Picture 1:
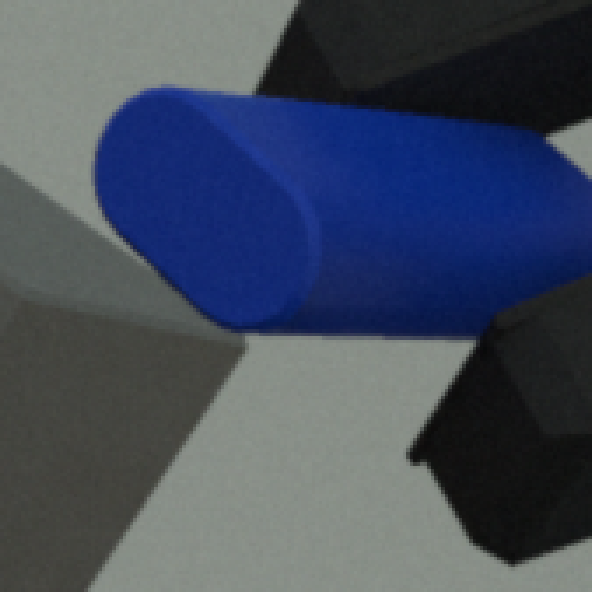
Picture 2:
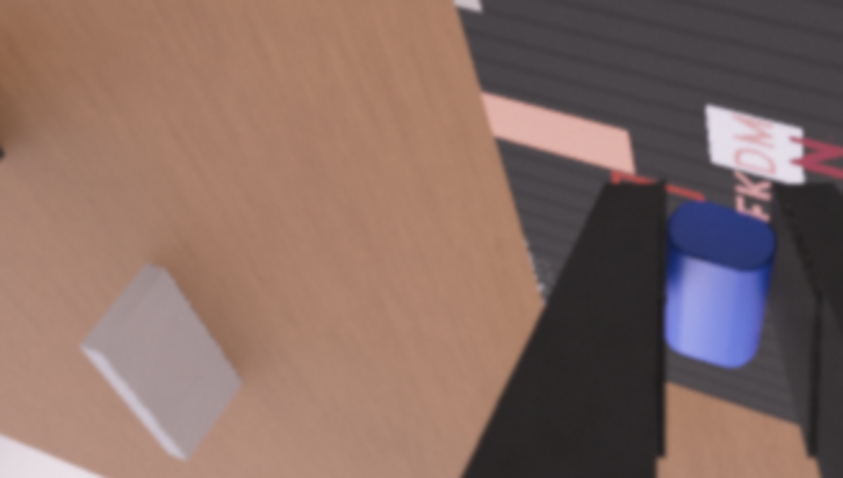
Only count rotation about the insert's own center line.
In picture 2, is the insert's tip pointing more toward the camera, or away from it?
Away
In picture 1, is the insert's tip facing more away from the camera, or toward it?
Toward
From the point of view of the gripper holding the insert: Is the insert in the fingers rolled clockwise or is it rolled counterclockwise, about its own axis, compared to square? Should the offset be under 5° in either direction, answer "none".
Clockwise
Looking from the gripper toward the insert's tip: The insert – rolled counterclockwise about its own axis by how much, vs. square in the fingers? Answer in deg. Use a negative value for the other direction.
-18
